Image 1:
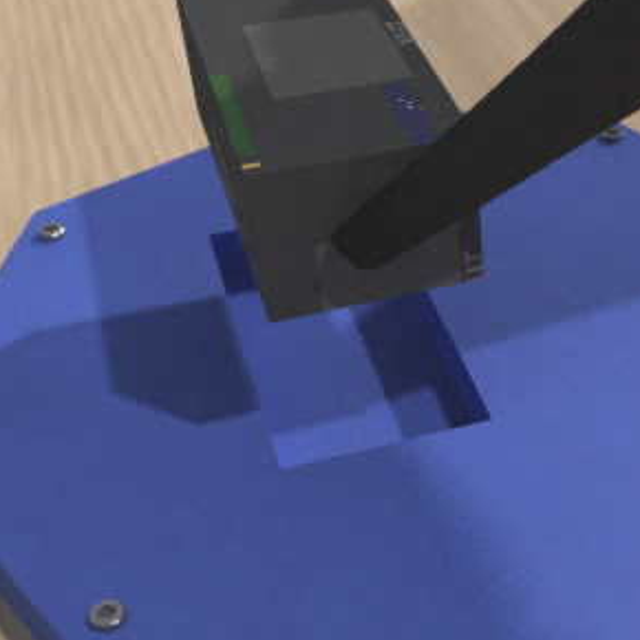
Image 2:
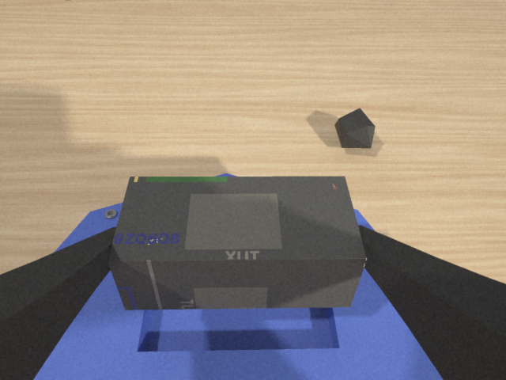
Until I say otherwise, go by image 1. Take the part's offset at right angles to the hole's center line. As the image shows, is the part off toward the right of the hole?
Yes
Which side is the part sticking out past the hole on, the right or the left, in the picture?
right
